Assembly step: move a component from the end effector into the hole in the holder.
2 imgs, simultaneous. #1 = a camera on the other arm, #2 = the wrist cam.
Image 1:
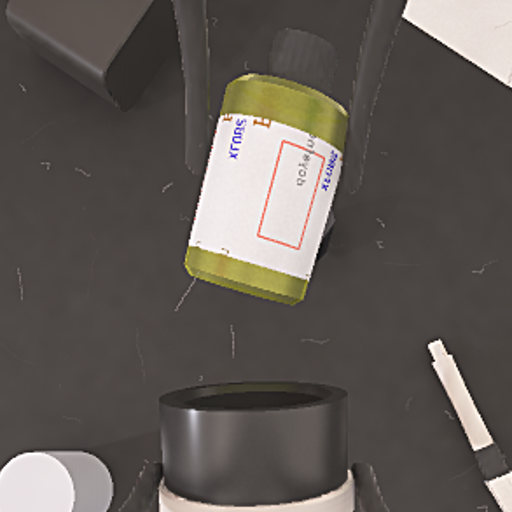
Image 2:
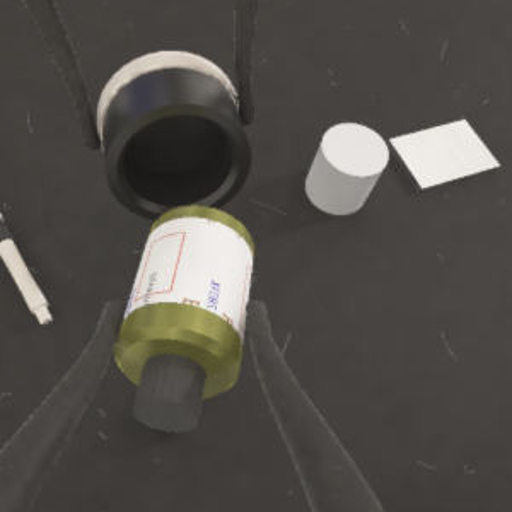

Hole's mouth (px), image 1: x=253, y=394
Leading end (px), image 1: x=242, y=289
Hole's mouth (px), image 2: x=179, y=168
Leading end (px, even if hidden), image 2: x=202, y=241
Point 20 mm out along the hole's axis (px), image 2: x=188, y=210
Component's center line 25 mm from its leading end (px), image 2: x=188, y=305
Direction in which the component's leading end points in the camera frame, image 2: [0.14, -0.72, 0.68]
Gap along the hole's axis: 25.9 mm
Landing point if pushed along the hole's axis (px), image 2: x=189, y=186
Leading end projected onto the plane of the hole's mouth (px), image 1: x=246, y=389
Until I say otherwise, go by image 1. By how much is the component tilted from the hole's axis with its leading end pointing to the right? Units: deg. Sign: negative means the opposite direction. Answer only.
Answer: -17
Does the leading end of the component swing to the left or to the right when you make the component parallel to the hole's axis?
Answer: Right
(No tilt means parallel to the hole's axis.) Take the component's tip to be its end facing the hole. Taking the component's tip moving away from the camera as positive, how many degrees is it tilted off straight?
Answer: 3°
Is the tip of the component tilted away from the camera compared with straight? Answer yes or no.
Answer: yes
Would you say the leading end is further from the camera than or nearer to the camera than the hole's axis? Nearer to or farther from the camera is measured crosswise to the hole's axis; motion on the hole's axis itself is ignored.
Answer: Further
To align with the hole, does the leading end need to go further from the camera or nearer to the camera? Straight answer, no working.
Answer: Nearer
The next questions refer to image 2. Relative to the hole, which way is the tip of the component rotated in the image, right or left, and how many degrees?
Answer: Right, 17 degrees
